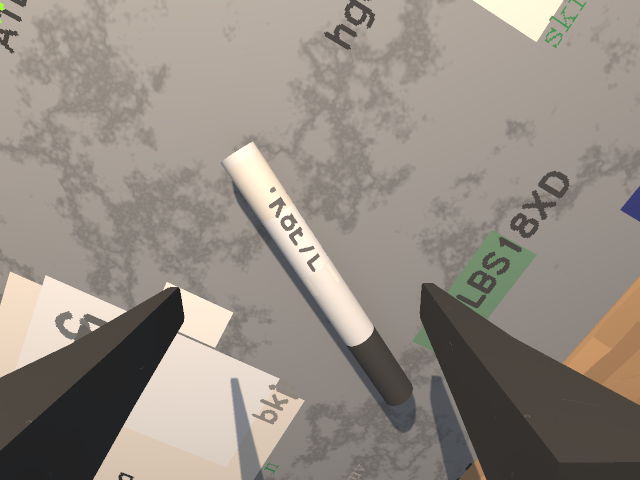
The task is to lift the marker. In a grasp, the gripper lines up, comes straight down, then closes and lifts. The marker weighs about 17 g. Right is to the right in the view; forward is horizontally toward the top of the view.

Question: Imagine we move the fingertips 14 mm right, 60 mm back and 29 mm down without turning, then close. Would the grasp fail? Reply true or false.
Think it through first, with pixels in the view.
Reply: Open fingertips: (243, 380) and (423, 378)
Their height above the table: 5 mm
Way in: clear.
The fingers overlap it by 11 mm from their tips.
Width at the pads: 21 mm
Once gripped, the pads press on it head-on.
Weight: about 17 g
Center of mass: (326, 286), 63 mm horizontally from the middle of where it's gripped
The pads can hold that.
Answer: false

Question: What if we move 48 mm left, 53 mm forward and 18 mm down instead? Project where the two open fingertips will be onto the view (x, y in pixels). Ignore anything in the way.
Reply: (58, 160) and (294, 154)

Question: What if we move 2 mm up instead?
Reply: (180, 305) and (421, 301)

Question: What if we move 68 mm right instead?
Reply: (357, 303) and (598, 300)

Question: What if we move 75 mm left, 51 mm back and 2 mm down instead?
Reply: (25, 404) and (235, 402)
